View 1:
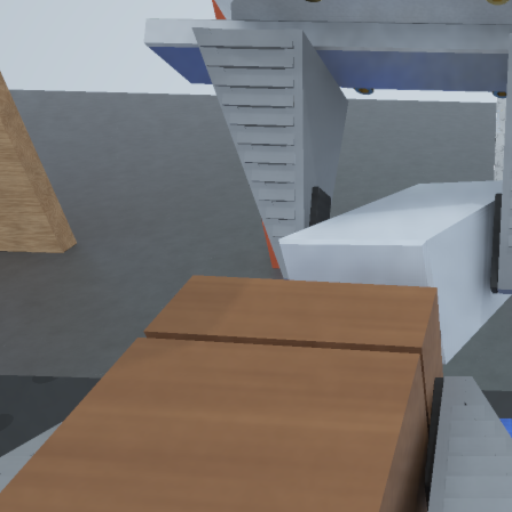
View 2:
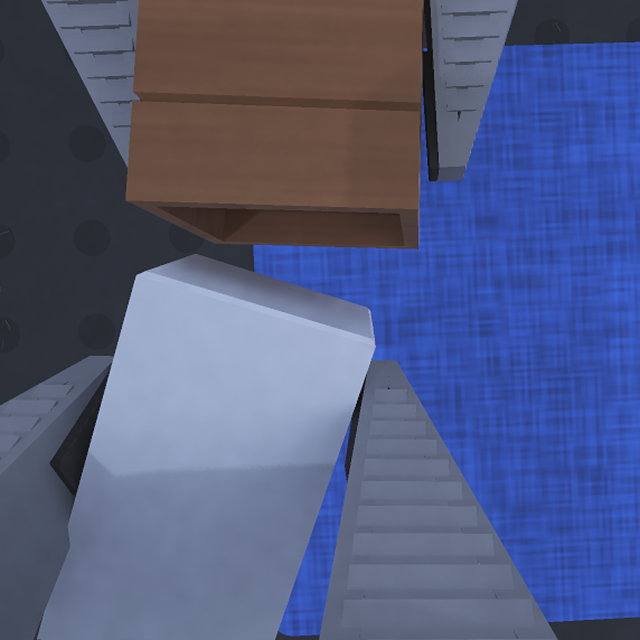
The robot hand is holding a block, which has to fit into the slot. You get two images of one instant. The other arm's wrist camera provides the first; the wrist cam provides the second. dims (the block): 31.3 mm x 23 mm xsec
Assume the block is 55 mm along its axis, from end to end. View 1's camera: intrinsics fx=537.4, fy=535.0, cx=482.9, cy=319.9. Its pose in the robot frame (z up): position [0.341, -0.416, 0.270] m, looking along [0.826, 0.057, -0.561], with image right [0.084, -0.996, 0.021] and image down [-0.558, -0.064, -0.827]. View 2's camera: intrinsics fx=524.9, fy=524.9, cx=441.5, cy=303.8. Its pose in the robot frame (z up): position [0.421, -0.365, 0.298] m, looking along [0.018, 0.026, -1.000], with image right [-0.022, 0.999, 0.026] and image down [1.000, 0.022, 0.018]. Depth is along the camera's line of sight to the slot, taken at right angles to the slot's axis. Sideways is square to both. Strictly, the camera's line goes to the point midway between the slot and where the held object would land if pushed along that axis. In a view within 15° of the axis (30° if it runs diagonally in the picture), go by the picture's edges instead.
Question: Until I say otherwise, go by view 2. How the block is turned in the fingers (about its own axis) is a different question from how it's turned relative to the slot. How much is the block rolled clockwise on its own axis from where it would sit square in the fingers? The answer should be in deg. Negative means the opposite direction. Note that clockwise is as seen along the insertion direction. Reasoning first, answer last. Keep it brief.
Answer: Across its tip, its midline runs from (174, 261) to (370, 321)
Square in the fingers, that would run from (179, 259) to (369, 324)
So it's rolled about 8° clockwise
Final answer: 8
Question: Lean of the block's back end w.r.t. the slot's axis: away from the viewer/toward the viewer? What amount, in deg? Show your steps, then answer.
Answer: If it were straight, the block would be seen about 85° from end-on
It's seen about 102° from end-on
Its back end leans 102 - 85 = 17° away from the viewer, so its tip points toward the viewer
Final answer: away, 17°
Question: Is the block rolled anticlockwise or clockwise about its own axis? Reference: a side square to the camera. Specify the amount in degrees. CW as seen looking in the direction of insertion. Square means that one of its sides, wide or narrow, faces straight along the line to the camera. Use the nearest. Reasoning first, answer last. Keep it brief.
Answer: Across its tip, its midline runs from (174, 261) to (370, 321)
Square to the camera, that would run from (171, 262) to (369, 319)
So it's rolled about 5° anticlockwise
Final answer: anticlockwise, 5°
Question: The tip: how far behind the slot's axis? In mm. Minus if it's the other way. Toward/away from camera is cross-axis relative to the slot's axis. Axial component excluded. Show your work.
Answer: View 2: tip at (276, 292), slot at (299, 229)
View 1: tip at (358, 302), slot at (330, 352)
Let g be the gap along the axis, d the offset away from view 2's camera, and s the offset to the right in view 2
s ≈ -3.1 mm
In view 2 it looks 9.8 mm out along the axis: 0.98 g + 0.2 d = 9.8
In view 1 it looks 10.2 mm out along the axis: 0.73 g - 0.51 d - 0.45 s = 10.2
Solving: g = 10.5 mm, d = -2.3 mm
Final answer: -2.3
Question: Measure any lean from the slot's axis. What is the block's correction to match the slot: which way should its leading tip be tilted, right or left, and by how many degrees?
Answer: Left, 14 degrees
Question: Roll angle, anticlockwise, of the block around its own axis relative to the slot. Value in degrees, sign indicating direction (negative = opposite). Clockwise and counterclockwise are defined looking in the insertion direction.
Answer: -10
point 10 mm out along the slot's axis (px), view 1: (347, 315)
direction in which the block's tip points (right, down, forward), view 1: [-0.38, 0.40, -0.83]
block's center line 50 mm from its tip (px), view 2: (187, 576)
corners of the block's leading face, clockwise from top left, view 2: (145, 270), (195, 253), (368, 307), (372, 338)
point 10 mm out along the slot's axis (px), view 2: (296, 291)
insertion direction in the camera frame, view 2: [0.02, -1.00, 0.08]
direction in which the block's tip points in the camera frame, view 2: [0.33, -0.93, -0.13]
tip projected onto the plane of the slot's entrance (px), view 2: (279, 224)
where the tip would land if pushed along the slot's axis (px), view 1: (341, 340)
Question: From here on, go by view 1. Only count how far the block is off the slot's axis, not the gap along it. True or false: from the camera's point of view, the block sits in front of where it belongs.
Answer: True
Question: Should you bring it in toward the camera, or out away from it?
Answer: Out away from it
